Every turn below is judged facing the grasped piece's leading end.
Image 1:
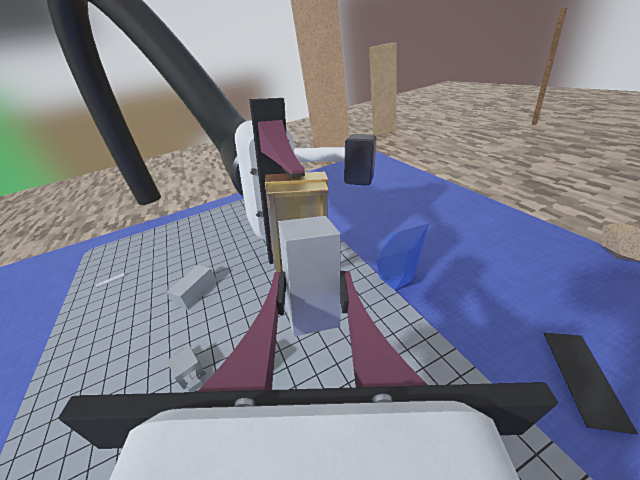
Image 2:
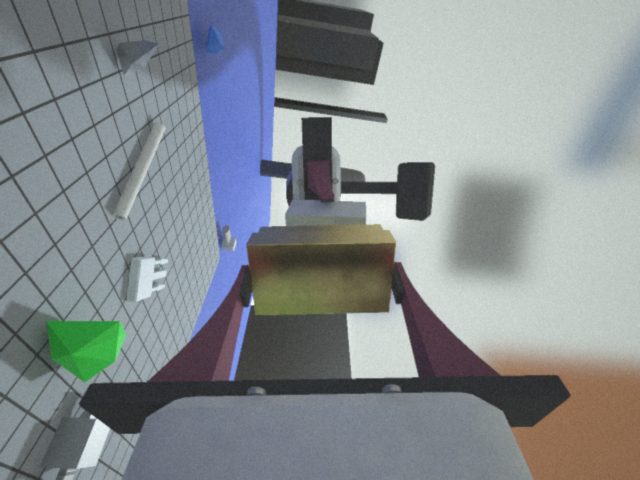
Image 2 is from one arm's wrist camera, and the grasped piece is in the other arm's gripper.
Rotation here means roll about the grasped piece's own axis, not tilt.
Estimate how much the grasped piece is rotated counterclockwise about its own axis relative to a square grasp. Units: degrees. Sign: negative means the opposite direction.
-2
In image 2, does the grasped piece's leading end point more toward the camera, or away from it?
toward
